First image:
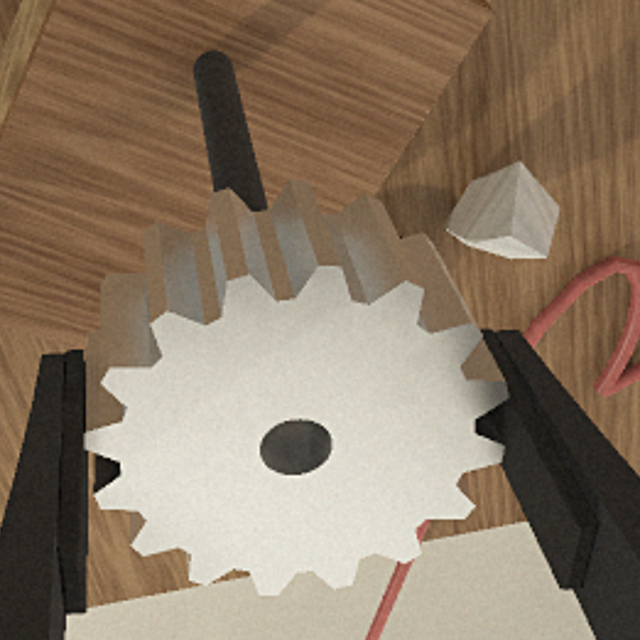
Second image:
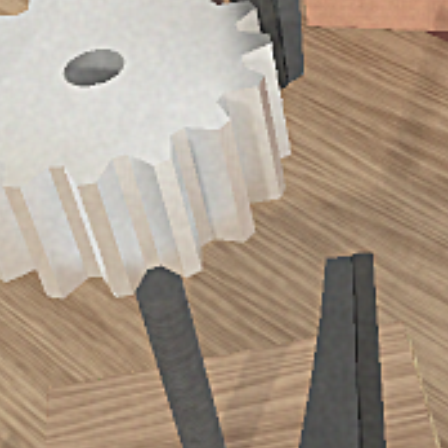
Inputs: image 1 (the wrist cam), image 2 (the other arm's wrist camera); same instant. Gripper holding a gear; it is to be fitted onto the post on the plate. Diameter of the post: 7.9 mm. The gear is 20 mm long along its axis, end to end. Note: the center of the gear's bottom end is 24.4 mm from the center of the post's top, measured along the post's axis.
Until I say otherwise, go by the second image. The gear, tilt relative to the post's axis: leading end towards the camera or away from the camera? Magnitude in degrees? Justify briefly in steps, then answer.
If it were straight, the gear would be seen about 47° from end-on
It's seen about 51° from end-on
Its rear end leans 51 - 47 = 4° away from the camera, so its leading end points towards the camera
So: Towards, 4°
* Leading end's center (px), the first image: (271, 347)
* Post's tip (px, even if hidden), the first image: (249, 244)
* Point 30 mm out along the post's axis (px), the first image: (277, 375)
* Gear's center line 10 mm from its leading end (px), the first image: (283, 394)
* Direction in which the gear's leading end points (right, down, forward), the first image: [-0.02, -0.52, 0.85]
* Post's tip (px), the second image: (157, 283)
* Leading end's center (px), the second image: (127, 175)
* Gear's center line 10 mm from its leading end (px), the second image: (111, 123)
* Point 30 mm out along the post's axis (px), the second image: (119, 148)
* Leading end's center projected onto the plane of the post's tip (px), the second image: (157, 283)
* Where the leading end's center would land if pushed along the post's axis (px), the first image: (249, 244)
